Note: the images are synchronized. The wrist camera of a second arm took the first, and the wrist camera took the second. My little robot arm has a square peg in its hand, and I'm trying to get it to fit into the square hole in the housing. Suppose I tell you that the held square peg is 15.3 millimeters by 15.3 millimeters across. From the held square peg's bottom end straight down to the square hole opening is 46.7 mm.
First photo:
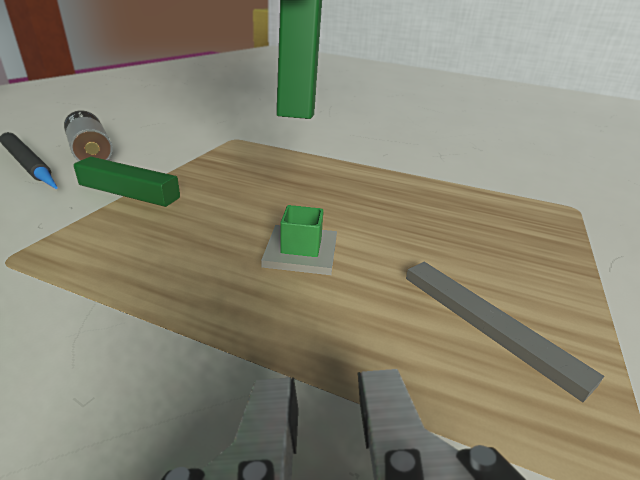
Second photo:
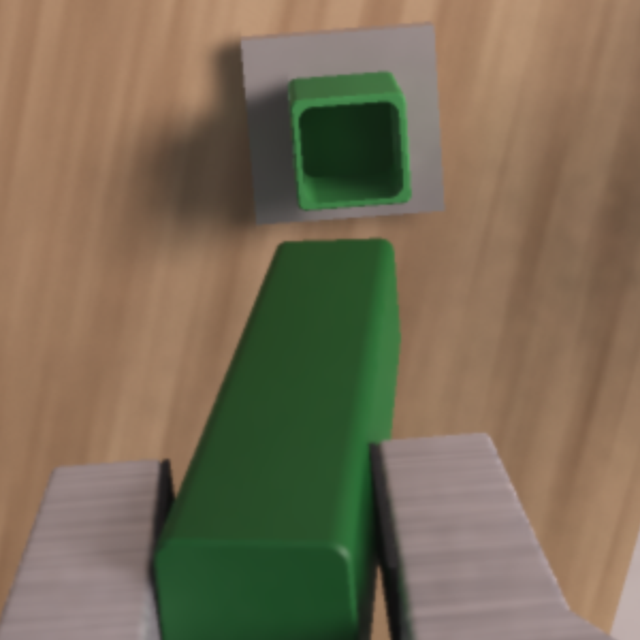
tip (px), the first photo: [295, 115]
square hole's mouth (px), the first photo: [302, 215]
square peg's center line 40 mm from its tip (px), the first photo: [301, 13]
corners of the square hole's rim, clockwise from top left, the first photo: [289, 205], [321, 209], [317, 225], [283, 221]
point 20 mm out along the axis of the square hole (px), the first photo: [304, 177]
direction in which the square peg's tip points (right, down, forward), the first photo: [-0.07, 0.91, 0.40]
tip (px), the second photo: [338, 295]
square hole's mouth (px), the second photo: [351, 152]
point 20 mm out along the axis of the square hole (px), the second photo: [361, 188]
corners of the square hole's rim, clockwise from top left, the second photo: [297, 108], [398, 100], [404, 196], [305, 204]
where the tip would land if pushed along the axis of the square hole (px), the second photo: [319, 187]
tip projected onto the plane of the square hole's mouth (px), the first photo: [293, 208]
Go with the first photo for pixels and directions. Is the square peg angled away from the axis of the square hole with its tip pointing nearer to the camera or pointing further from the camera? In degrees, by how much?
nearer, 9°
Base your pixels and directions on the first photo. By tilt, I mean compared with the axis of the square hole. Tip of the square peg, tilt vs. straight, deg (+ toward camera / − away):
9°
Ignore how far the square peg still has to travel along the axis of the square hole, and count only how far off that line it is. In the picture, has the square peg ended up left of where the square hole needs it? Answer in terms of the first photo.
Yes
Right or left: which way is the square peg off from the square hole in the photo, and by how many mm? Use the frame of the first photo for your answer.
Left, 4.8 mm
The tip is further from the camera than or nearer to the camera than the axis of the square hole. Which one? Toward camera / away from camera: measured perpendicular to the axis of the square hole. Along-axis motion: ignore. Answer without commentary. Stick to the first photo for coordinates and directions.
further
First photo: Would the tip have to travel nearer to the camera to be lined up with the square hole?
yes
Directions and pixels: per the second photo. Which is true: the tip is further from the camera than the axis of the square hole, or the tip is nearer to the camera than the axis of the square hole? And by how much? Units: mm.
further, 4.7 mm
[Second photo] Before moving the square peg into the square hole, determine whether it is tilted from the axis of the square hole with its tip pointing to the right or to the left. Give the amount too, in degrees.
right, 9°
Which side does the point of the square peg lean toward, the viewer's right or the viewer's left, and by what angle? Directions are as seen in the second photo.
The viewer's right, 9°
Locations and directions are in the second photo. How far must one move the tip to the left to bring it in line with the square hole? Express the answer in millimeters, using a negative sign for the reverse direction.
-6.4
